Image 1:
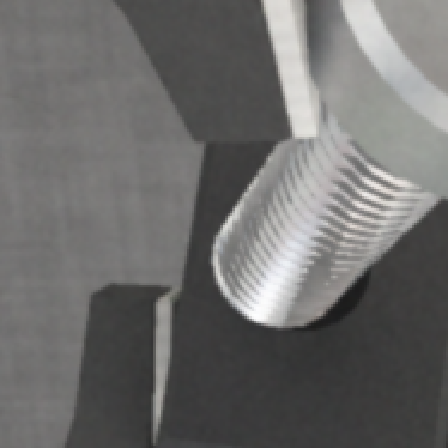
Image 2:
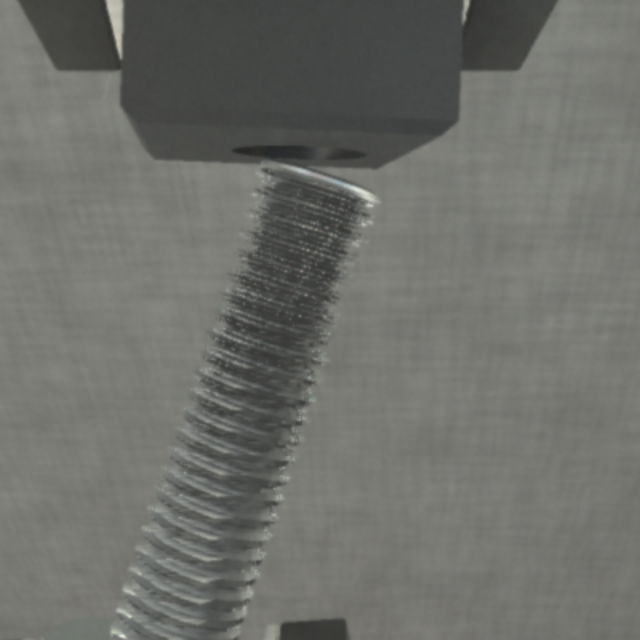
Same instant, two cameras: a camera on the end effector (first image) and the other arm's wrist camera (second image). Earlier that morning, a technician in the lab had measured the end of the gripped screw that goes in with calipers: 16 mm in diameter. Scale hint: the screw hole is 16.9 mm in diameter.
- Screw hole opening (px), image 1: (301, 264)
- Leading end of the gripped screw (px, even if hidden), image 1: (276, 266)
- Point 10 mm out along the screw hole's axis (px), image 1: (301, 235)
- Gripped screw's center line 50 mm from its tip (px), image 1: (415, 100)
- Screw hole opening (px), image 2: (299, 153)
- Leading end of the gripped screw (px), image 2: (322, 177)
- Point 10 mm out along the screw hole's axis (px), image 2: (296, 233)
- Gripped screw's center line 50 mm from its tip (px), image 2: (197, 561)
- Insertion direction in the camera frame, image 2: [0.04, -1.00, -0.03]
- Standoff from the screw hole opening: 3.0 mm
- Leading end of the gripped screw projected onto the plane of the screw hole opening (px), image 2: (323, 152)
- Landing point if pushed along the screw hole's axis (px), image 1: (277, 274)

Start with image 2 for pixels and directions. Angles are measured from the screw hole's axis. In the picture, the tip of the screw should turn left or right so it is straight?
left

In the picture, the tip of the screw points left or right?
right

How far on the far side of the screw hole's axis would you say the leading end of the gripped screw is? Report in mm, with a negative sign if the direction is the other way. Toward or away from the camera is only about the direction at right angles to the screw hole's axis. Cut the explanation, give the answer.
-1.4

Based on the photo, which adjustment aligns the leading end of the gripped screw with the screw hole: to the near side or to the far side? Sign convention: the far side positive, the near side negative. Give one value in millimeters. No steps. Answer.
1.4
